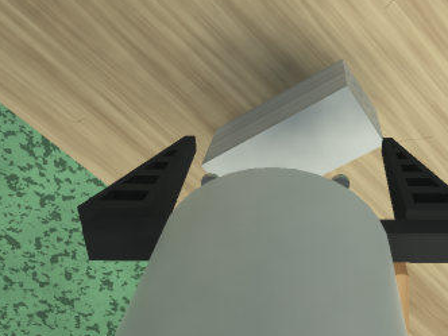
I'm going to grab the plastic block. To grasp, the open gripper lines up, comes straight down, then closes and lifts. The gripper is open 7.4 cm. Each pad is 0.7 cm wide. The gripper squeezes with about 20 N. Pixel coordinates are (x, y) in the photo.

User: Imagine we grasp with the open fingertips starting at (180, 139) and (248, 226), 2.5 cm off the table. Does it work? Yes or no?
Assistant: No
